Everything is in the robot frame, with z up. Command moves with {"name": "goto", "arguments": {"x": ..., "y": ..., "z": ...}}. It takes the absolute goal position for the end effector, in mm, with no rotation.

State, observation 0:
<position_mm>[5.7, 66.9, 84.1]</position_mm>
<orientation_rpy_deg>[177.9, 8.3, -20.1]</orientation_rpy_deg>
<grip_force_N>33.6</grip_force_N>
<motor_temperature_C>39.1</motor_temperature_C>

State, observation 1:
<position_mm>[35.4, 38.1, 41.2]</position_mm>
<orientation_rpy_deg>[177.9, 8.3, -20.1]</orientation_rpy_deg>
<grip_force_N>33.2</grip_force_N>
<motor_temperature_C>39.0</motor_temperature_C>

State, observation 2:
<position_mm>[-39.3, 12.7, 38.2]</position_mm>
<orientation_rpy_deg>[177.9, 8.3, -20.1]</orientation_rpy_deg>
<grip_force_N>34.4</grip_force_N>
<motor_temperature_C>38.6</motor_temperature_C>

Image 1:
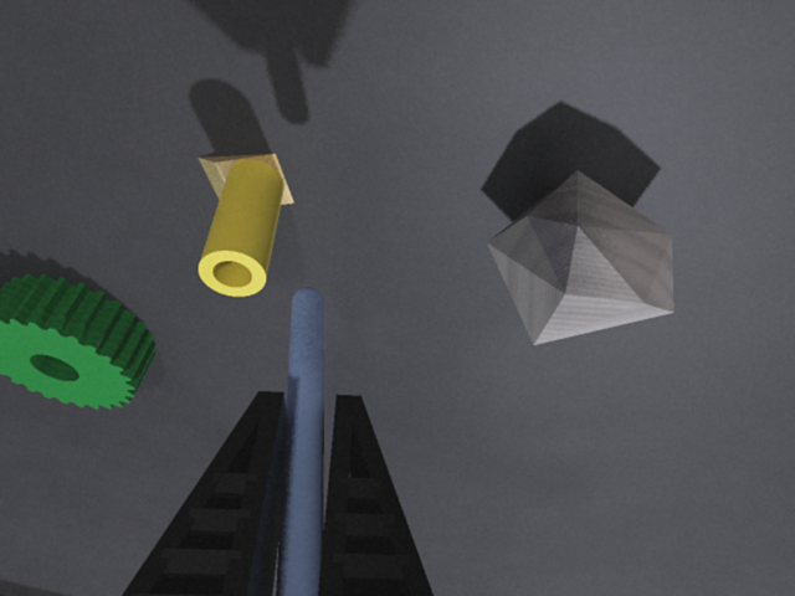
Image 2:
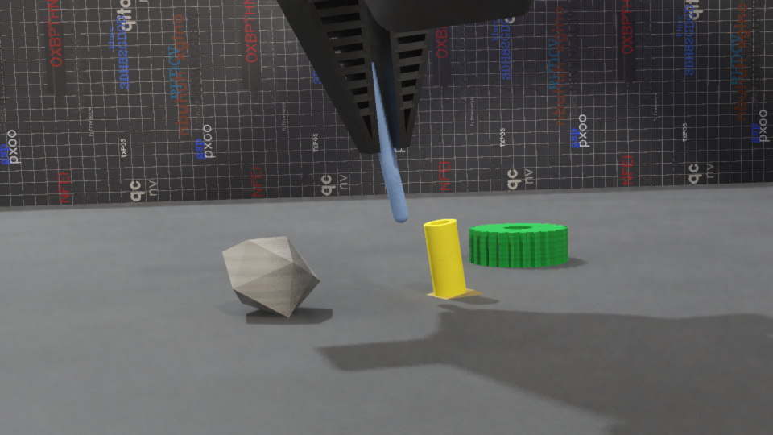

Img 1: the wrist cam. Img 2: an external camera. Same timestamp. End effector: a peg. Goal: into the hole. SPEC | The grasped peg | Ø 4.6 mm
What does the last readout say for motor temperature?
38.6 C
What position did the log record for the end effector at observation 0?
[5.7, 66.9, 84.1]
